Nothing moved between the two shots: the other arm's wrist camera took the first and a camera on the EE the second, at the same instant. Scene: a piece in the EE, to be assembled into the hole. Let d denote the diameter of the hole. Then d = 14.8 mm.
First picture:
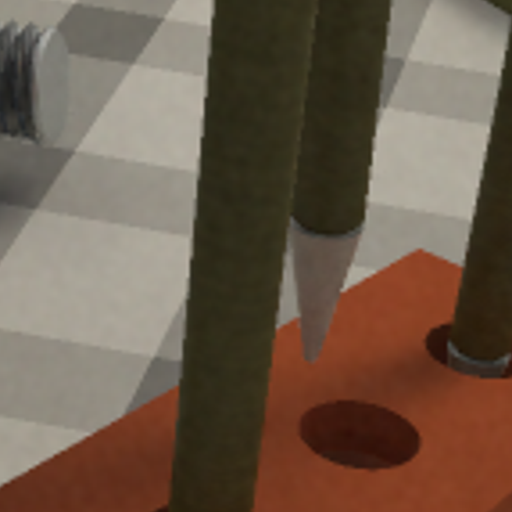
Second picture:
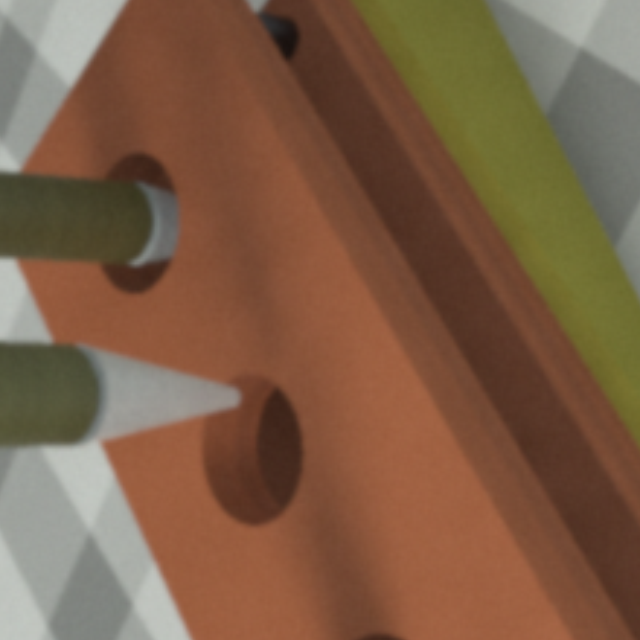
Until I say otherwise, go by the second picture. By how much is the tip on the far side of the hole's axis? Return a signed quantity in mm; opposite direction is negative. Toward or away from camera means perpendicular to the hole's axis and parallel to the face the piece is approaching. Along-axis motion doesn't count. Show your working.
The second picture: tip at (233, 397), hole at (250, 449)
The first picture: tip at (310, 358), hole at (359, 434)
Let g be the gap along the axis, d the offset away from the second picture's camera, and s the offset downward in the second picture
s ≈ -5.0 mm
In the second picture it looks 1.3 mm out along the axis: 0.75 g + 0.67 d + 0.01 s = 1.3
In the first picture it looks 7.8 mm out along the axis: 0.84 g - 0.48 d + 0.24 s = 7.8
Solving: g = 7.2 mm, d = -6.1 mm
Final answer: -6.1

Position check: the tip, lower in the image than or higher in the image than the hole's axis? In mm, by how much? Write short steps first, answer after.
Tip at (233, 397), hole at (250, 449)
Gap along the axis ≈ 7.2 mm
Pushed straight in, it lands at (291, 395)
Its miss has a component of 52.3 px up in the image
Scale that way ≈ 10.46 px/mm
Offset = 52.3 / 10.46 = 5.0 mm
Final answer: Higher, 5.0 mm
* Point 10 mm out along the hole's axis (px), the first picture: (372, 362)
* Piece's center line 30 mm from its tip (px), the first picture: (336, 116)
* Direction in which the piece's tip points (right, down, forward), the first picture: [-0.17, 0.81, 0.57]
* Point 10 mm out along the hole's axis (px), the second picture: (170, 454)
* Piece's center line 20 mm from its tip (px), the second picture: (52, 395)
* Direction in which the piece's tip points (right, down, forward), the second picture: [0.75, 0.00, 0.66]
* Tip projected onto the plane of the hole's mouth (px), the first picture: (303, 410)

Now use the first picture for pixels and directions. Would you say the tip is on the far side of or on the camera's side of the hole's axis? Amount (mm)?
Far side, 3.3 mm

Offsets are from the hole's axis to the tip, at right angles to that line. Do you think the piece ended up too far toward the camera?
No
